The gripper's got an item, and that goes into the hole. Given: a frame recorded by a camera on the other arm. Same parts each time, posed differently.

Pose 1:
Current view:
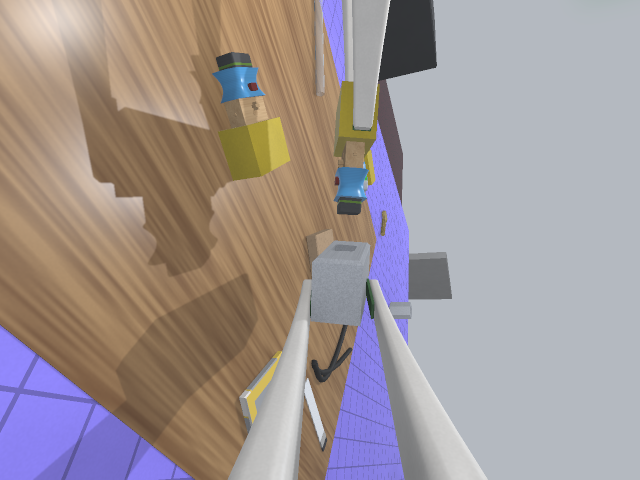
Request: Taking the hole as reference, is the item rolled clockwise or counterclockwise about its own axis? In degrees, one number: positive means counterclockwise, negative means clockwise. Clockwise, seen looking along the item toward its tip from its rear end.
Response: 12.3

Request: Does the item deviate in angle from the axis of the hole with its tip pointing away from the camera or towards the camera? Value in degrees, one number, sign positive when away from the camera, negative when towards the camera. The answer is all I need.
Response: -9.5
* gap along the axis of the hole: 16.1 mm

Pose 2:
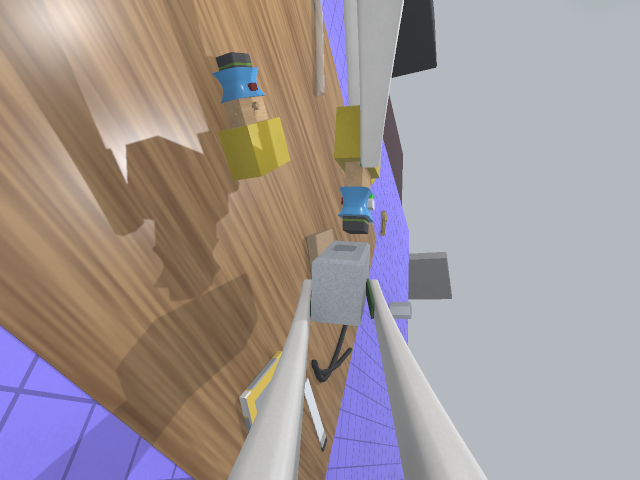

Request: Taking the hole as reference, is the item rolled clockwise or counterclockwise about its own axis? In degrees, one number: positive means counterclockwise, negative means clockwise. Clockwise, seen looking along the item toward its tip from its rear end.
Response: -5.9

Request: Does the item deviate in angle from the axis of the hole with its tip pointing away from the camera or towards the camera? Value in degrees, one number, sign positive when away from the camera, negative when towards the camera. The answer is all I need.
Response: -13.9
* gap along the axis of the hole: 7.7 mm

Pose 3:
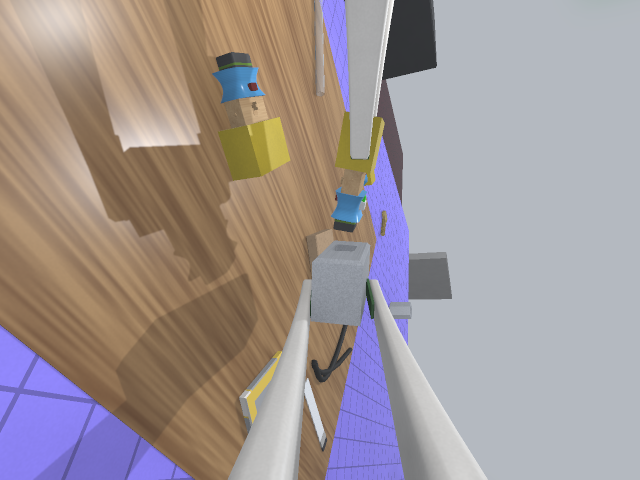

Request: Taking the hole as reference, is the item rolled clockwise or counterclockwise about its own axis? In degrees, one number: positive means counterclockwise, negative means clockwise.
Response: -0.1

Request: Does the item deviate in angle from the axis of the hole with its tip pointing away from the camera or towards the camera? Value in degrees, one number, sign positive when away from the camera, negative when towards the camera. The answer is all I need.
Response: 7.3
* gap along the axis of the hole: 8.1 mm
